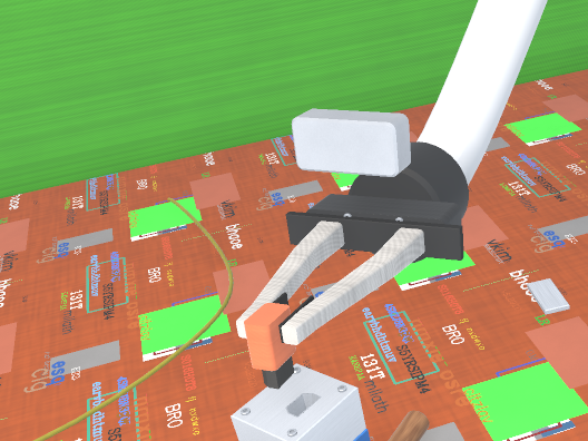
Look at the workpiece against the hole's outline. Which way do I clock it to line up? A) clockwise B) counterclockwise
A
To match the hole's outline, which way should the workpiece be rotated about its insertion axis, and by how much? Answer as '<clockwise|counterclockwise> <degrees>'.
clockwise 16
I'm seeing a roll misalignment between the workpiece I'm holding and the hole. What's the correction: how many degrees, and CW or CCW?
16° CW
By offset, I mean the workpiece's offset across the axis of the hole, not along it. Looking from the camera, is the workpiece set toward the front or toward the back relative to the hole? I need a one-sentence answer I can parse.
It is set toward the back.
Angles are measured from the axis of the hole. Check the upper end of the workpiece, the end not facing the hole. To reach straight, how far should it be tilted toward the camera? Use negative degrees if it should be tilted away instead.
6°
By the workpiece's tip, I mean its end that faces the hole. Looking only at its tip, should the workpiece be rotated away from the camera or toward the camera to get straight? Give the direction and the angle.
Away from the camera, 6°
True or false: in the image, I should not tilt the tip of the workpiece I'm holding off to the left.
True
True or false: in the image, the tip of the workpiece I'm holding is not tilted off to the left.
False
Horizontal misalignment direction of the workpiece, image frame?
left
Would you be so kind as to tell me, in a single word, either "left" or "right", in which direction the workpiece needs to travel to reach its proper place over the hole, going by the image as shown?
right
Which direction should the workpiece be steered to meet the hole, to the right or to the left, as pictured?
It should be steered to the right.
